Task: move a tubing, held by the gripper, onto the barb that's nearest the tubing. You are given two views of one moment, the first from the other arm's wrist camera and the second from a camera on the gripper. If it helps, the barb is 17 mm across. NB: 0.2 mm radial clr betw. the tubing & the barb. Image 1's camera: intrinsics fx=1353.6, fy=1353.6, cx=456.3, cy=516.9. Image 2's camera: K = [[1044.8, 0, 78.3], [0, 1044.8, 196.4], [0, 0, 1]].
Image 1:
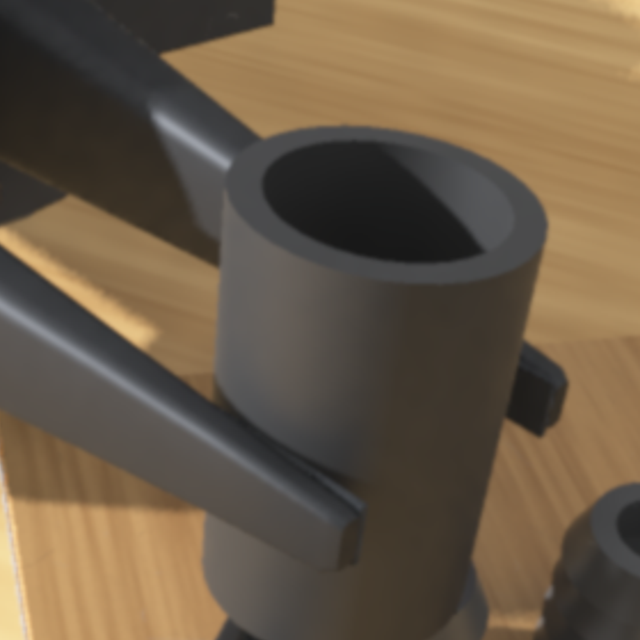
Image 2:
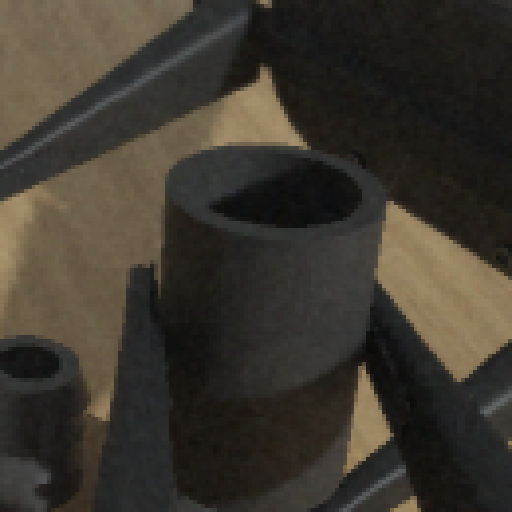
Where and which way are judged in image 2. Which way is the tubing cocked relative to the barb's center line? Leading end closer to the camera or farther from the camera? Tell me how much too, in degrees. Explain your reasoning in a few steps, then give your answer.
If it were straight, the tubing would be seen about 54° from end-on
It's seen about 50° from end-on
Its back end leans 54 - 50 = 4° closer to the camera, so its leading end points farther from the camera
=> 4° farther
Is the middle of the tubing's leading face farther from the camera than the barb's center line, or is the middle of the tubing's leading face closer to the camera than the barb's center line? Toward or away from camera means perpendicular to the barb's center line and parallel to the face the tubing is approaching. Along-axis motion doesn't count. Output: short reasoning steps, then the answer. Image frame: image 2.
Image 2: leading end at (247, 451), barb at (202, 437)
Image 1: leading end at (334, 566), barb at (400, 568)
Let g be the gap along the axis, d the offset away from image 2's camera, and s the offset to the right in image 2
s ≈ 5.5 mm
In image 2 it looks -0.6 mm out along the axis: 0.81 g + 0.59 d - 0.02 s = -0.6
In image 1 it looks -0.9 mm out along the axis: 0.69 g - 0.52 d - 0.51 s = -0.9
Solving: g = 1.0 mm, d = -2.3 mm
=> Closer
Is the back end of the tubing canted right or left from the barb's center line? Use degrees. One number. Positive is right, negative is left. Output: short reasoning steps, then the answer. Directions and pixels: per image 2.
Leading end at (247, 451)
30 mm back along its center line: (271, 225)
If it were straight, that would be at (289, 220)
The difference has a component of 17.2 px left
At about 9.76 px/mm, that's 17.2 / 9.76 = 1.8 mm
Its back end leans asin(1.8 / 30) = 3° that way, so its leading end points right
=> -3
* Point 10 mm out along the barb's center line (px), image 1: (416, 485)
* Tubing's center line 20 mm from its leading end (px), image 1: (363, 372)
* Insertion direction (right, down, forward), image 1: [-0.16, 0.70, 0.70]
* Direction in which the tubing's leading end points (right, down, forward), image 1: [-0.17, 0.76, 0.63]
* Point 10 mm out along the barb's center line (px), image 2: (213, 367)
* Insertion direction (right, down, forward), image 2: [-0.08, 0.91, 0.41]
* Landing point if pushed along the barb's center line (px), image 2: (246, 458)
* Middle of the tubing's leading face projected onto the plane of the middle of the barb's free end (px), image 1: (333, 574)
